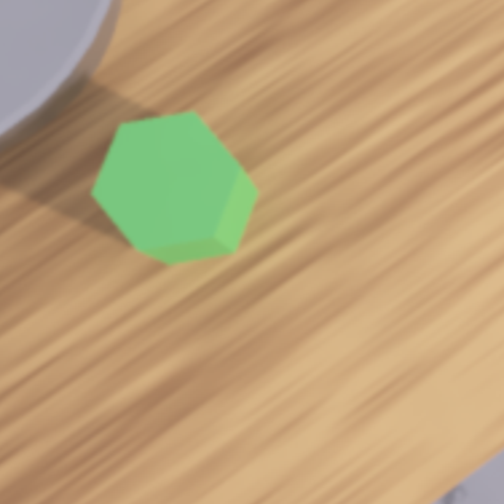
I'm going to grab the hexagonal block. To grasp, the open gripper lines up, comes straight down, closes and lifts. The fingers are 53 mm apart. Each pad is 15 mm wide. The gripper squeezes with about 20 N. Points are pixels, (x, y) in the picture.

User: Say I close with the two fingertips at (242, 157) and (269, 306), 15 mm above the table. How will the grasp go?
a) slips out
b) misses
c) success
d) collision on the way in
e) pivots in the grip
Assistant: d
